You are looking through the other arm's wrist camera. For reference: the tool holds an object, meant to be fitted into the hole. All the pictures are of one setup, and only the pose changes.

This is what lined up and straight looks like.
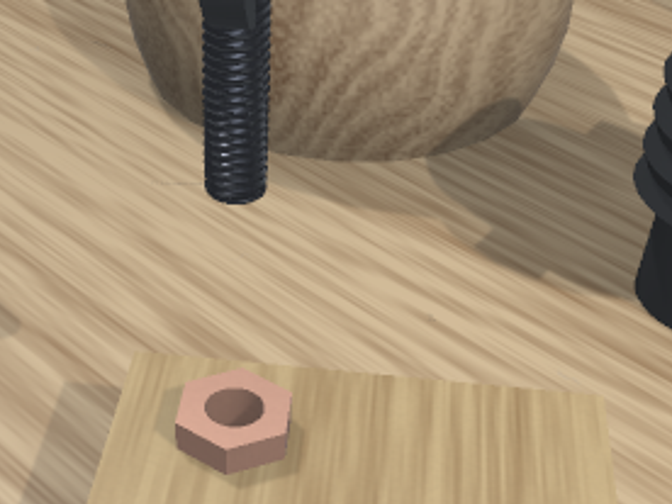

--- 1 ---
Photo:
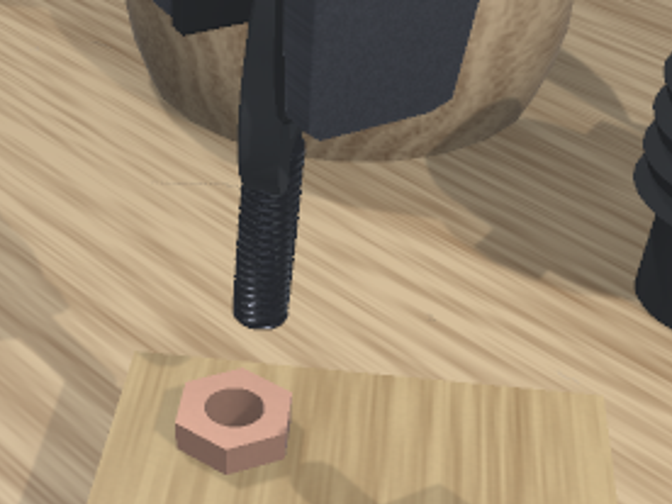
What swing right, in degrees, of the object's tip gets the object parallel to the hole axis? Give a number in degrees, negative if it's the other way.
3
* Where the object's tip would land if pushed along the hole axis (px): (257, 398)
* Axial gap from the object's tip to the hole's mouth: 11 mm

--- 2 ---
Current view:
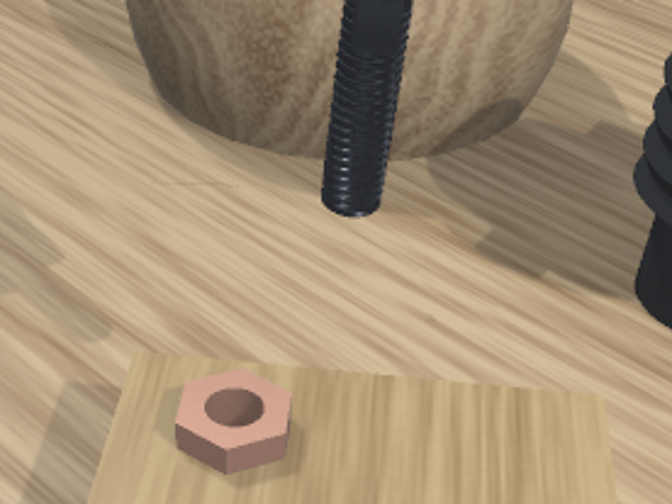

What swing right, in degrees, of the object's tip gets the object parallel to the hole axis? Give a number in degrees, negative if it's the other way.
2
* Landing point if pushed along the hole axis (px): (332, 402)
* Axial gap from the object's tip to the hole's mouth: 25 mm

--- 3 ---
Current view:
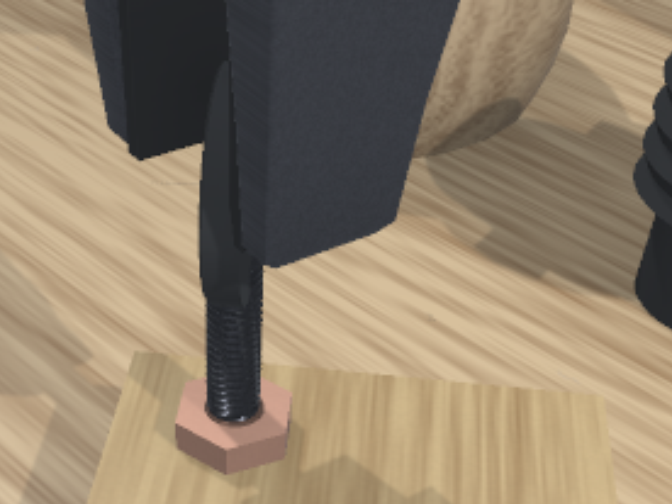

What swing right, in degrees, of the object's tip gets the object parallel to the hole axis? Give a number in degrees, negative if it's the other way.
0
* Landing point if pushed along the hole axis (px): (233, 409)
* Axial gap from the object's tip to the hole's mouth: 0 mm

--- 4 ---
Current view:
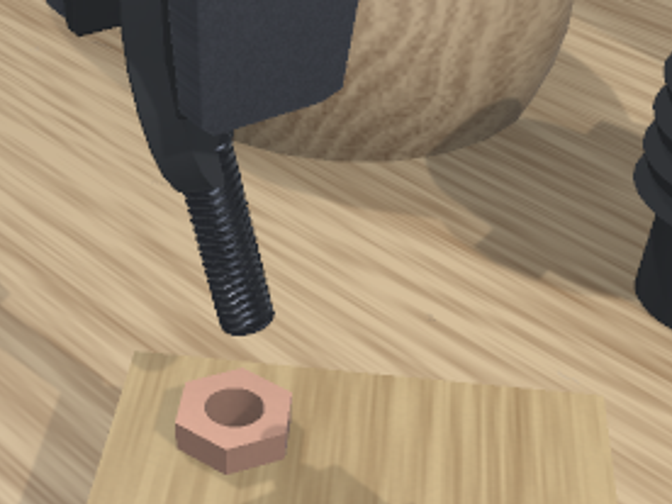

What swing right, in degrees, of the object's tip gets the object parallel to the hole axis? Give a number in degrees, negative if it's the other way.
-14
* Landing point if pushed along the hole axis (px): (246, 402)
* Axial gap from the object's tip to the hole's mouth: 11 mm

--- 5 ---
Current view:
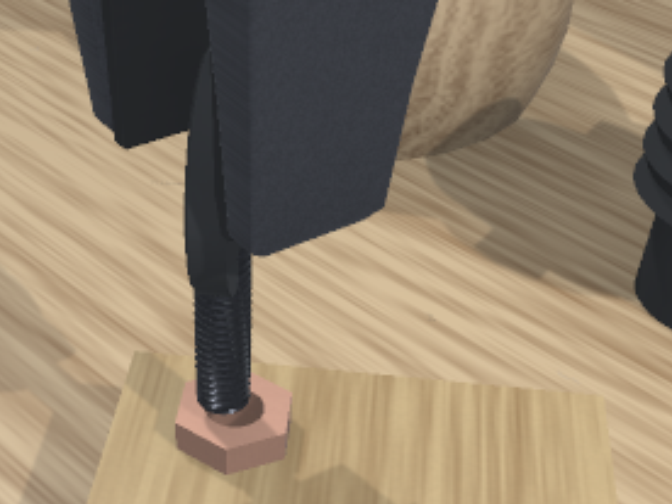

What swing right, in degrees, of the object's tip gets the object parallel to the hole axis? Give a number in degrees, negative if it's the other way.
0
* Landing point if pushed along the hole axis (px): (223, 412)
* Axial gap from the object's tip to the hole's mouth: 2 mm

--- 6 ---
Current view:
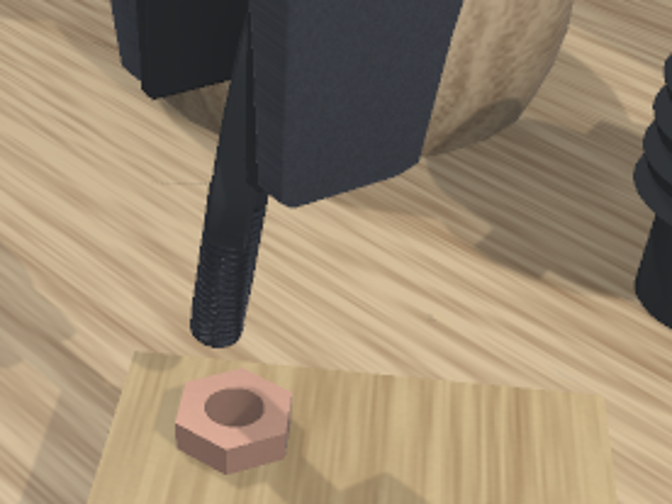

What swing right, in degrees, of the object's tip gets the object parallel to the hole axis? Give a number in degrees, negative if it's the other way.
7
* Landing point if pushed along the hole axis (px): (216, 377)
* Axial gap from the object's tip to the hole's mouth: 7 mm

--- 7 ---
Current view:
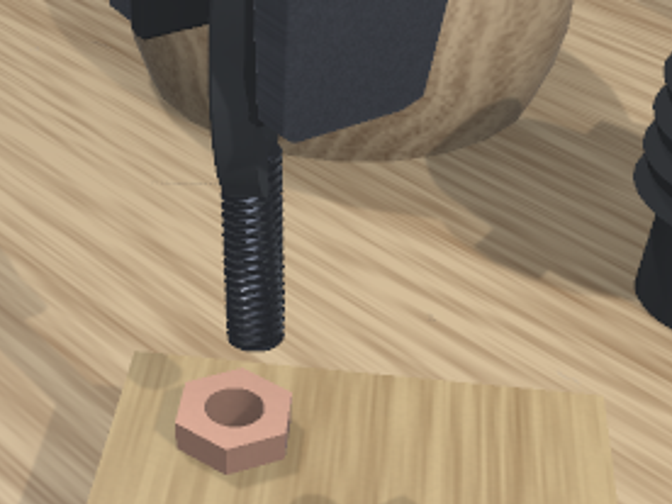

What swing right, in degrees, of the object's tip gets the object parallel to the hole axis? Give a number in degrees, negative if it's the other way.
-2
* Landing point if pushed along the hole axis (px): (254, 427)
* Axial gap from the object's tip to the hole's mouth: 12 mm
